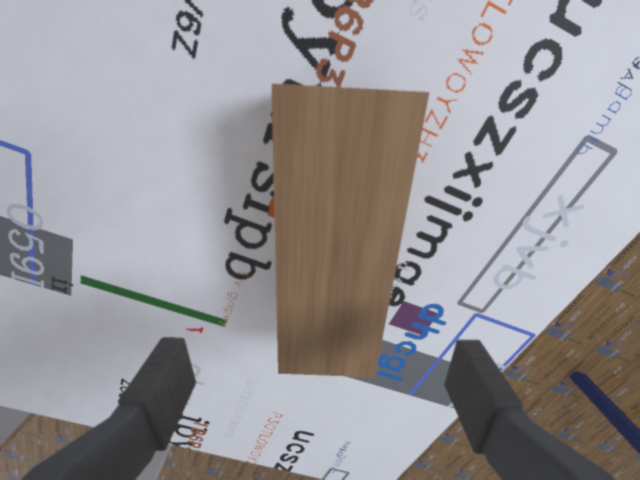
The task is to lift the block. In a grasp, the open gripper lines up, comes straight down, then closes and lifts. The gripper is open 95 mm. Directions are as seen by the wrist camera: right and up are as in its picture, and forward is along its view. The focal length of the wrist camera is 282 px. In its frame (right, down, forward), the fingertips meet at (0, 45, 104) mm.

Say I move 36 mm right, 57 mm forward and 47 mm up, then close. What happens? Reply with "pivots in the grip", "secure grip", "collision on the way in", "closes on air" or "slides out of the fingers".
collision on the way in
